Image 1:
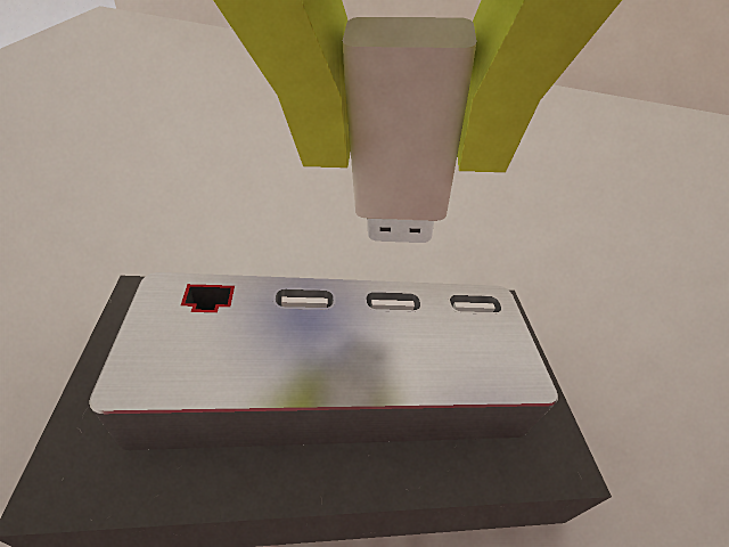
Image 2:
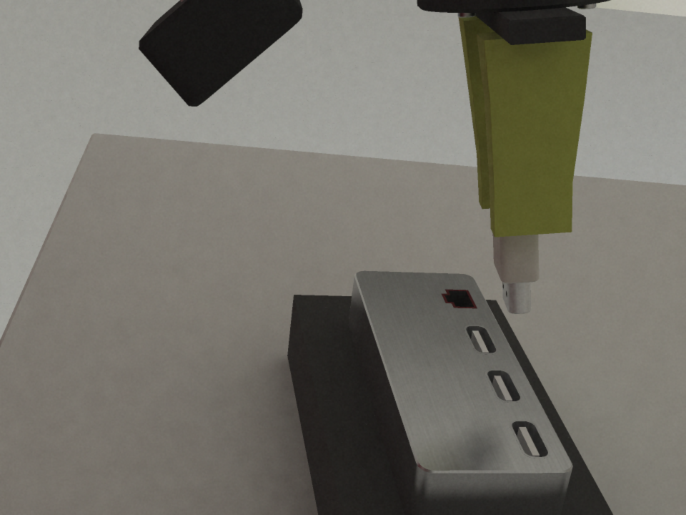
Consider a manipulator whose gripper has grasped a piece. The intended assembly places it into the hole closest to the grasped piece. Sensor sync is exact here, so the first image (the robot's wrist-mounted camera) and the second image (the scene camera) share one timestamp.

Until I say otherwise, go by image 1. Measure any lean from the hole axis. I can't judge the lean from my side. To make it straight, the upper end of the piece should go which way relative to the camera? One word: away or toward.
away
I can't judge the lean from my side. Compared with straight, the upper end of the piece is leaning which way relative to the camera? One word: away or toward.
toward
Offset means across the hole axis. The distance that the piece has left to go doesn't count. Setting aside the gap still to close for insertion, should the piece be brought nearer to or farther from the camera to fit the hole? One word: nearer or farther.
farther
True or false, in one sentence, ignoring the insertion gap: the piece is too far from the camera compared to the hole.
False, it is not too far from the camera.
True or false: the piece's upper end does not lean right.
true
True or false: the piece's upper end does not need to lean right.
false
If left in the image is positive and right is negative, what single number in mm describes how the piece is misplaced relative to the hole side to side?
+3.4 mm
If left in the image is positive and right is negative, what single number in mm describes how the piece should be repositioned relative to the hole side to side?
-3.4 mm
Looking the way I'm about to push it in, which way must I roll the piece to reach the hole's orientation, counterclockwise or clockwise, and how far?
Counterclockwise, 9°.
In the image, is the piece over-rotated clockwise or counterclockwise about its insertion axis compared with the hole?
clockwise
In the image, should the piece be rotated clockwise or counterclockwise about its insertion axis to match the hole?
counterclockwise
